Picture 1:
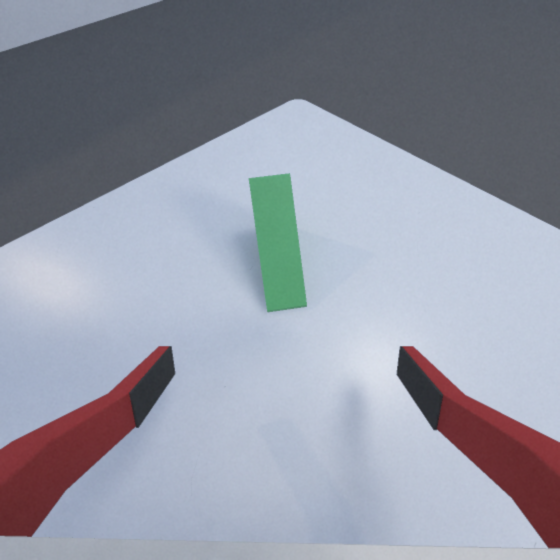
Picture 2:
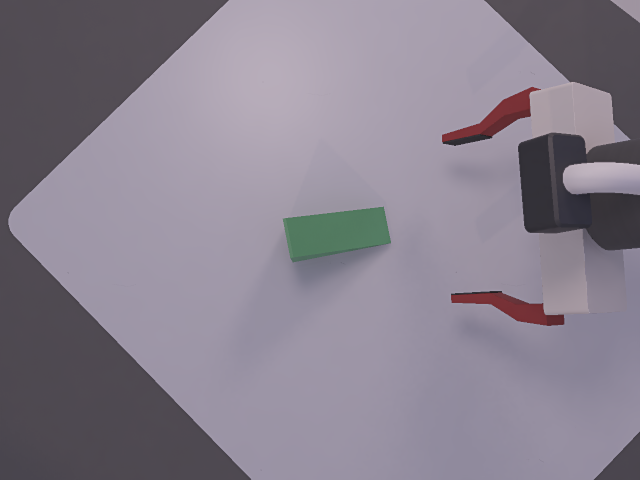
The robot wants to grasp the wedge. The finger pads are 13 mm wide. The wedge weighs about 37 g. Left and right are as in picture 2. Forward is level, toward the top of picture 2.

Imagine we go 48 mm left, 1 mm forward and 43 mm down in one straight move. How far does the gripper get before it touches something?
About 48 mm
